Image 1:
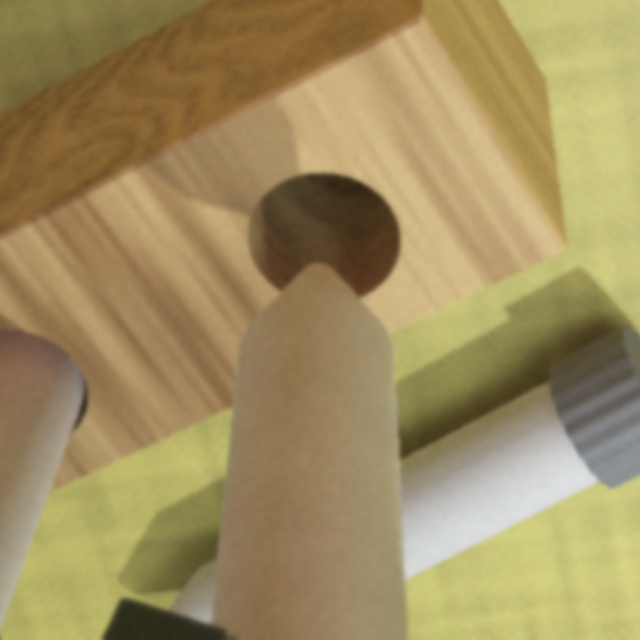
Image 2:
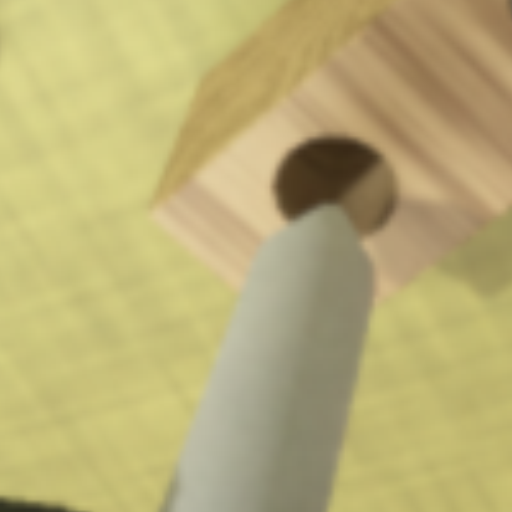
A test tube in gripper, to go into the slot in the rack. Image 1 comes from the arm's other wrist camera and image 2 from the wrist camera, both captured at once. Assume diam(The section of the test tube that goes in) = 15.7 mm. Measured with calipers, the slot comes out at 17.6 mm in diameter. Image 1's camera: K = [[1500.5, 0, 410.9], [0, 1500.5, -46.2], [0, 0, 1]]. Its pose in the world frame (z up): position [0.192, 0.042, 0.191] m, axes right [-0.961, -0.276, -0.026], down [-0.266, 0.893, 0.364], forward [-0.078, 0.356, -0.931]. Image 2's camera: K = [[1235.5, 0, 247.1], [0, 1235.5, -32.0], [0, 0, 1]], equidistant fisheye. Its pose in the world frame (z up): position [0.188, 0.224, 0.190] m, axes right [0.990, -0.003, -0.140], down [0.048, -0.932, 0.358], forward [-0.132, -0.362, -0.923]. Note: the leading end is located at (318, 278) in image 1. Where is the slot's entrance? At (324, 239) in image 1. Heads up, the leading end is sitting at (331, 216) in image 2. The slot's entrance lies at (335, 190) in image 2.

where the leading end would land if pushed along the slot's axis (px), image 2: (335, 188)
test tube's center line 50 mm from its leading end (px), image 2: (254, 480)
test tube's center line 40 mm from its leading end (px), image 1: (311, 549)
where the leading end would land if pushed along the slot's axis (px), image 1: (323, 242)
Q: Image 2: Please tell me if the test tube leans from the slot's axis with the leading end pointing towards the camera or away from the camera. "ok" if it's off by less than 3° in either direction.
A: ok
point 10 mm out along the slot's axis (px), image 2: (329, 230)
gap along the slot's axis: 7.2 mm
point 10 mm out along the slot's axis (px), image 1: (316, 290)
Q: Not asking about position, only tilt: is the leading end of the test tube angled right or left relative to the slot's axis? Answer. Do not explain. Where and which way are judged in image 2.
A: right
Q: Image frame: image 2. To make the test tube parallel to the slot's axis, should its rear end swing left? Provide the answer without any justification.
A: no
